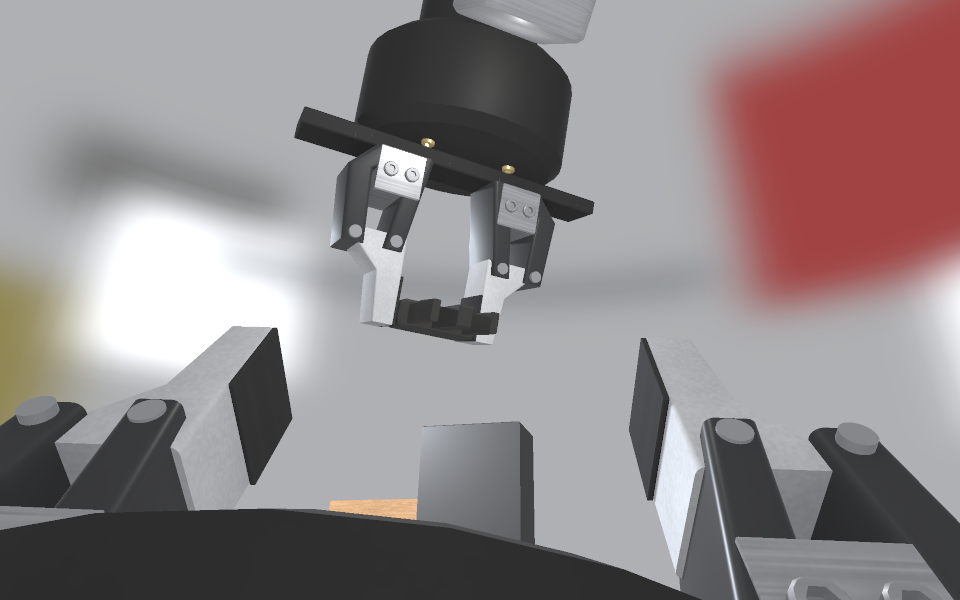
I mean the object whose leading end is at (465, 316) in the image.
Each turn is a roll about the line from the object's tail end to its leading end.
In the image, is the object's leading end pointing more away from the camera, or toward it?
toward
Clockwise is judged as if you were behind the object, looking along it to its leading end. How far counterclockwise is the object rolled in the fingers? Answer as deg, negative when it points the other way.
0
